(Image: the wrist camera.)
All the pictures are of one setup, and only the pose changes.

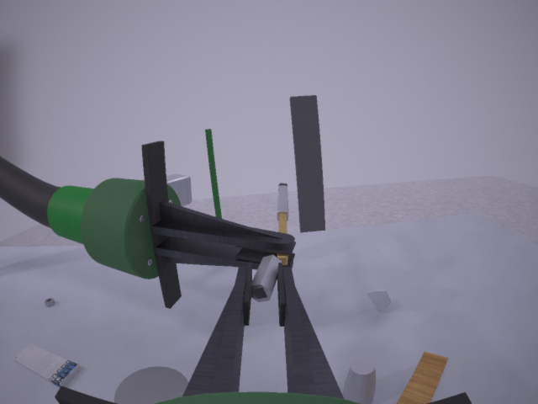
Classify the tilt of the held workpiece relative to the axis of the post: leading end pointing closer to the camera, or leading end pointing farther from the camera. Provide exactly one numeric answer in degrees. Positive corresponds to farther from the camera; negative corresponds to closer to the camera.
-4
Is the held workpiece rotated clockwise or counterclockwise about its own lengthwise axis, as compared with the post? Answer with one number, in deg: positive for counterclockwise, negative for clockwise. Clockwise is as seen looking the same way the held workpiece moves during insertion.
25
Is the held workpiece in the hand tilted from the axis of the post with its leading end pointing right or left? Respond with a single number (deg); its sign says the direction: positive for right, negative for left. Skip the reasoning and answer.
11
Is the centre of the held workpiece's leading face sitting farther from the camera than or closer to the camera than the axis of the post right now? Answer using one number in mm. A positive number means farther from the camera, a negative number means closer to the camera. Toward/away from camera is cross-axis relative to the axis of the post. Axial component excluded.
-0.7
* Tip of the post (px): (282,261)
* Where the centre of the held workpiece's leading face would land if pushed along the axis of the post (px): (272,259)

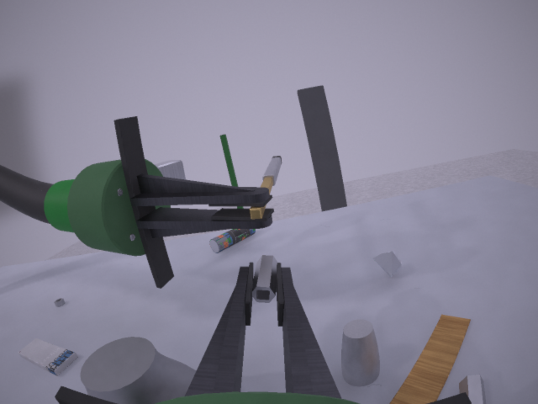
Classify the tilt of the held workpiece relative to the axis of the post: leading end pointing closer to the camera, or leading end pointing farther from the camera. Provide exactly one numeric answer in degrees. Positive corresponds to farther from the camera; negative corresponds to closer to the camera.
-5
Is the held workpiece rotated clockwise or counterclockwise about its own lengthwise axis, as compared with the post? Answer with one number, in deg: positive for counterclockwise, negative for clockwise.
-8
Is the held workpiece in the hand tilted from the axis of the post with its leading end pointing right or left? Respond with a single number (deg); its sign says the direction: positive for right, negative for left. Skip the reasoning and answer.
-2
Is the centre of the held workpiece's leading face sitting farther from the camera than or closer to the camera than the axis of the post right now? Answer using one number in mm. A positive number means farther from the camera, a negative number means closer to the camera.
27.8
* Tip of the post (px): (255,214)
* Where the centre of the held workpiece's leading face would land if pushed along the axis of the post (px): (267,262)

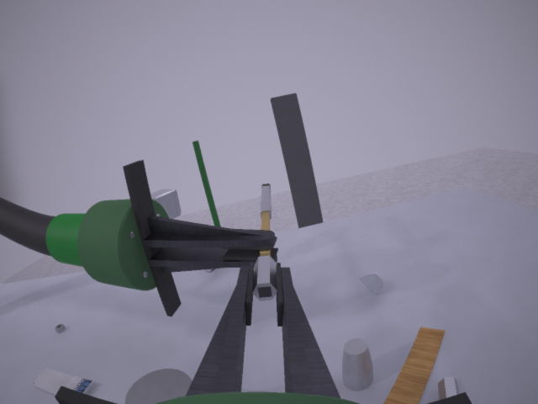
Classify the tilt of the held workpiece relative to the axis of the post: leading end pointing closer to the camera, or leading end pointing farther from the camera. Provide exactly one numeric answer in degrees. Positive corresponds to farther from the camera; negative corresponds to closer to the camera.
0
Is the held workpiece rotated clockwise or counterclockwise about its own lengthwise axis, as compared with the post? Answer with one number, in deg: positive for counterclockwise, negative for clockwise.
1
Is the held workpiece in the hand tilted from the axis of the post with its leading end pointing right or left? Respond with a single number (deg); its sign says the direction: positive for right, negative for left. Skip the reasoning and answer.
0
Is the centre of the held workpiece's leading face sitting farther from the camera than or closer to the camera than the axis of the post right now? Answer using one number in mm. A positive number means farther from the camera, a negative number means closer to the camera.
-2.6
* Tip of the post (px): (265,256)
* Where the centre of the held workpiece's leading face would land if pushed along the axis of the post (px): (265,252)

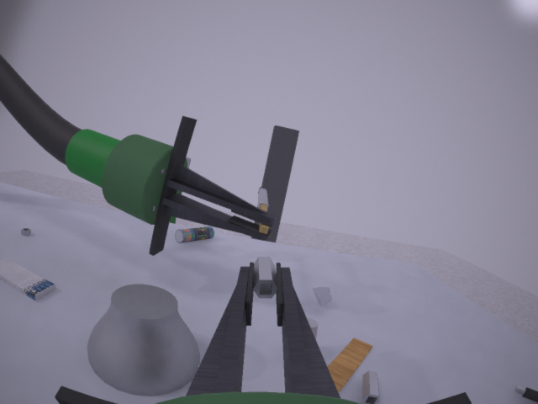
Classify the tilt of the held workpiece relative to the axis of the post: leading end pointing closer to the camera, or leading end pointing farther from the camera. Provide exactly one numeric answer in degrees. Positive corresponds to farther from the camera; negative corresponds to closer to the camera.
0
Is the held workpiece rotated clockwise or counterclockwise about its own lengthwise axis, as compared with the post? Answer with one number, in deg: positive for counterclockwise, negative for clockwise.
18
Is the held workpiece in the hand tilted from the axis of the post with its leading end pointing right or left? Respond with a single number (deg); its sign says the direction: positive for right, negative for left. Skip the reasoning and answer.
-1
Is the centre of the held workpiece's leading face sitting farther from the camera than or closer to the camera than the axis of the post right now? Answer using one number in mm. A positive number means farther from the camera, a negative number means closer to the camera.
0.1
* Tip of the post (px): (264,229)
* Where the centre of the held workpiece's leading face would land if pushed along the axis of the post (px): (262,230)

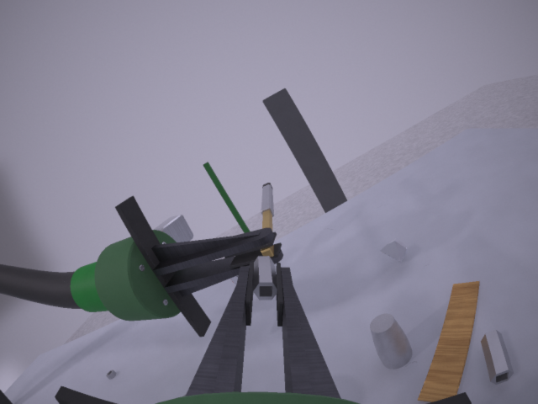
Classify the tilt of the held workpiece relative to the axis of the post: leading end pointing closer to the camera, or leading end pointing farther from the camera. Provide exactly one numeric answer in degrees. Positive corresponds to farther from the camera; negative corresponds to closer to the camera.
1
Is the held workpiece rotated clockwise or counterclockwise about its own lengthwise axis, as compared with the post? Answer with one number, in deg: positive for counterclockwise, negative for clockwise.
-25
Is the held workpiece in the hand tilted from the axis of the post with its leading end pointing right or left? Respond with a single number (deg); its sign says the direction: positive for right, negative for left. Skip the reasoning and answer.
-3
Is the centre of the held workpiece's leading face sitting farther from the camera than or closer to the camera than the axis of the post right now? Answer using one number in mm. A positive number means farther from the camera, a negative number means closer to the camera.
0.8
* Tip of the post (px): (267,254)
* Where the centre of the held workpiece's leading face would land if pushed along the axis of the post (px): (263,255)

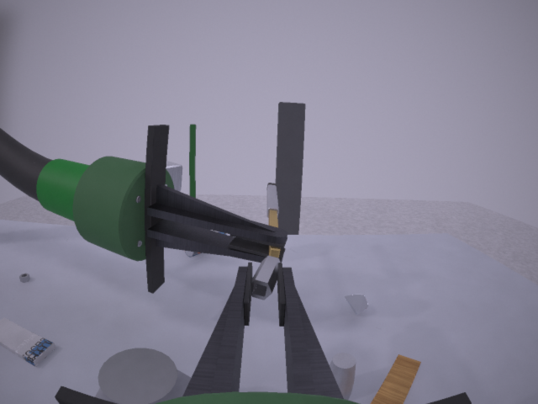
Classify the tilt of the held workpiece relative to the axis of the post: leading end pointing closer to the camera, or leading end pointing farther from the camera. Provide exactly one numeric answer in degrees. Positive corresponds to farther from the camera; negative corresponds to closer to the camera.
3
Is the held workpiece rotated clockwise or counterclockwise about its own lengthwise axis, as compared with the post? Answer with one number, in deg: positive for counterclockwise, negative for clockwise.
-1
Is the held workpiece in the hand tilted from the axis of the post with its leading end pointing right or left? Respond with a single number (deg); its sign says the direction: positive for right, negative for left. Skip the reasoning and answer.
13
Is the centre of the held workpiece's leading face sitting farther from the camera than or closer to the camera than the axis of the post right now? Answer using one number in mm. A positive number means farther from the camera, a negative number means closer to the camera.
1.2
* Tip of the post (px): (274,253)
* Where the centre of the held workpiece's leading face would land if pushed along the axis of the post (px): (271,255)

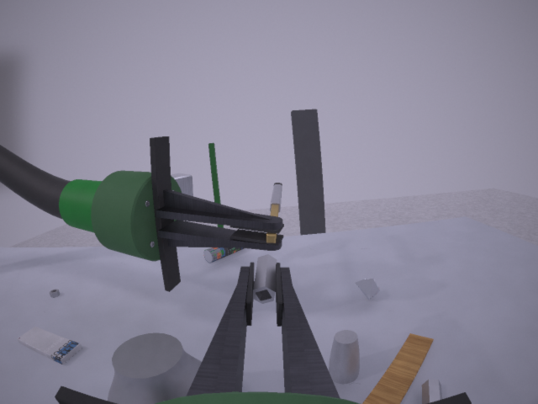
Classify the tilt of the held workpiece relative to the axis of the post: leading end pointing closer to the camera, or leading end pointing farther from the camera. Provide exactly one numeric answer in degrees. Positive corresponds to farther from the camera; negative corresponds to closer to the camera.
-9
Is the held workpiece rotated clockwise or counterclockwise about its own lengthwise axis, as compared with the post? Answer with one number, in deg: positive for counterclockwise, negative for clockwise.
24
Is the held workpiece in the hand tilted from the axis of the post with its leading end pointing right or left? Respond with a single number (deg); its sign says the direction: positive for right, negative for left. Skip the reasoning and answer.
-1
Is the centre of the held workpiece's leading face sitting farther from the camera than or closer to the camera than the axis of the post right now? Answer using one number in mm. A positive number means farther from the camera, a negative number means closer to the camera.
3.6
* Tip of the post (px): (271,239)
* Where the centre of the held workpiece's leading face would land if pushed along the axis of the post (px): (269,243)

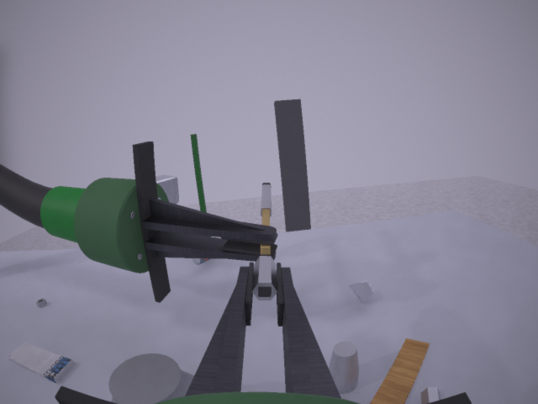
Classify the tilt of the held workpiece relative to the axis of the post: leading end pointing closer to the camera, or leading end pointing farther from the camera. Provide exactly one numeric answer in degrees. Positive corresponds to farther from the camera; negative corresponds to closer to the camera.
0
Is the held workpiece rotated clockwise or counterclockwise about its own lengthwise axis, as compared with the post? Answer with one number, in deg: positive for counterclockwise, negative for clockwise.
0
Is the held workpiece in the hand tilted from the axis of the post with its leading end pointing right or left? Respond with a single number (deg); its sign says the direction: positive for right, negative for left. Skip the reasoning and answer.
0
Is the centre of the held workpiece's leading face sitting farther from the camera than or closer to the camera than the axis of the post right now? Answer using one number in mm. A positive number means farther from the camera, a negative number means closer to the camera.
0.0
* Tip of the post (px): (265,251)
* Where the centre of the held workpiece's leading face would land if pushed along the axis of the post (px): (265,251)
